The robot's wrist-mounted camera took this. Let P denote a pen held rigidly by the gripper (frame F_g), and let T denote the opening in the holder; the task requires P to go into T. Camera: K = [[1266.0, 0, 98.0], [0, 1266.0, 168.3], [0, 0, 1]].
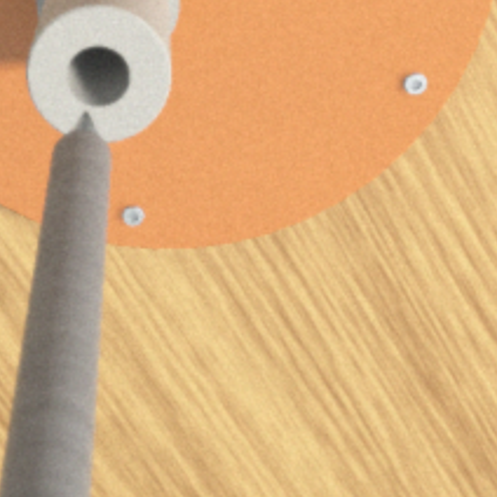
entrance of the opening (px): [98, 76]
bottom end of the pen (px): [86, 114]
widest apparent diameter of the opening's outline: 64 px
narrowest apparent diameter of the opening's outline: 60 px
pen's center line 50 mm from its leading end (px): [66, 295]
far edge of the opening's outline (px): [94, 106]
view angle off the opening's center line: 19°
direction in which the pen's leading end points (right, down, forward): [0.04, -0.45, 0.89]
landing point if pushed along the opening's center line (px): [90, 86]
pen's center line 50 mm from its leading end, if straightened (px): [63, 271]
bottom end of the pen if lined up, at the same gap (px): [94, 103]
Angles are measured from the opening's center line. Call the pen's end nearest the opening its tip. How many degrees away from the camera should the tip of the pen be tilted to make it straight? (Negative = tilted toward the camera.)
3°
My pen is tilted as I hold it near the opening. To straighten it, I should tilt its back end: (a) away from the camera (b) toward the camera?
b
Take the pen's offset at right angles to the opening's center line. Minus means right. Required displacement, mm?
-1.0 mm
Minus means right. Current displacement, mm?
1.0 mm
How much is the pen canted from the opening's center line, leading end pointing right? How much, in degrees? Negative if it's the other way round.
-1
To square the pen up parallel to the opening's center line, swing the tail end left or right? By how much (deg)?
left, 1°
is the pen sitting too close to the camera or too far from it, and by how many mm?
too far from the camera, 1.9 mm
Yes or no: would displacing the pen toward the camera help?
Yes
